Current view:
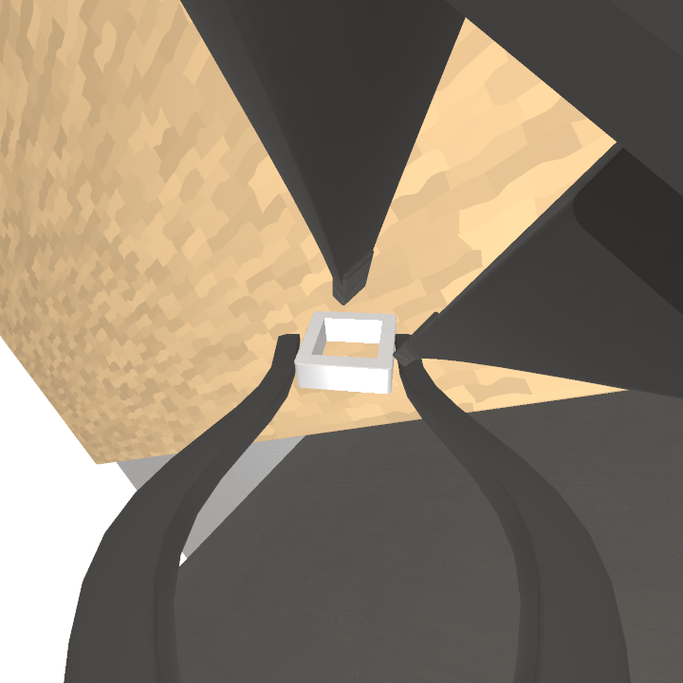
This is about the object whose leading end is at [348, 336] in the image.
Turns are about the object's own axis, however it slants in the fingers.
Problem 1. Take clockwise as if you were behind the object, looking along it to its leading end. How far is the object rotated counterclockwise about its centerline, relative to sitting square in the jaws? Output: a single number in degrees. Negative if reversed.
9

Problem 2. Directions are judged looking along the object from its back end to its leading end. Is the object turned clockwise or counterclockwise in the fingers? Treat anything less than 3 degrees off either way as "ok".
counterclockwise

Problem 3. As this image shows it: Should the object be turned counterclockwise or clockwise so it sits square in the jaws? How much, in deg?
counterclockwise, 9 degrees

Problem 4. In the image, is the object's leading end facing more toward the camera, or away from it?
toward
